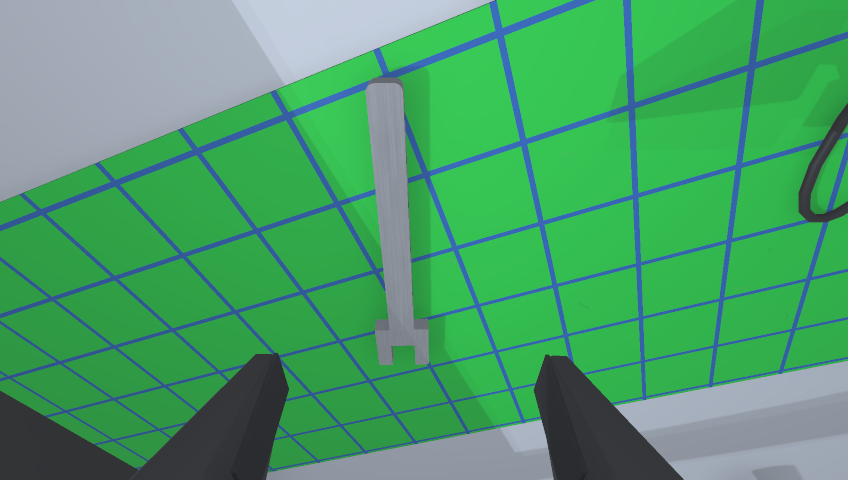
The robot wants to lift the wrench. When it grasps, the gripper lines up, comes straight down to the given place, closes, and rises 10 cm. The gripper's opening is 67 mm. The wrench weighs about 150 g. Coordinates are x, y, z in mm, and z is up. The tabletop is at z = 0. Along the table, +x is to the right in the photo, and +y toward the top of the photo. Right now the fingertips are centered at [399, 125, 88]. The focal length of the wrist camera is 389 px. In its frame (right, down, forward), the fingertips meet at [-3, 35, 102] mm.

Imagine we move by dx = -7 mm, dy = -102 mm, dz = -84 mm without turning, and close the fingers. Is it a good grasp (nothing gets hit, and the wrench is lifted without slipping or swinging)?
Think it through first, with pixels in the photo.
Open fingertips: [348, 354] and [462, 354]
Their height above the table: 4 mm
Way in: clear.
The fingers overlap it by 3 mm from their tips.
Width at the pads: 29 mm
Once gripped, the pads press on it head-on.
Weight: about 150 g
Center of mass: [397, 266], 67 mm horizontally from the middle of where it's gripped
The pads can hold that.
Answer: Yes.

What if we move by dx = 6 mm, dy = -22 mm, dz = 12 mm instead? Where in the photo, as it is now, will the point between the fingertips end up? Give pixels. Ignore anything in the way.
[436, 458]

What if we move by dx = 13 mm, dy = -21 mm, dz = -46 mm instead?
[448, 304]
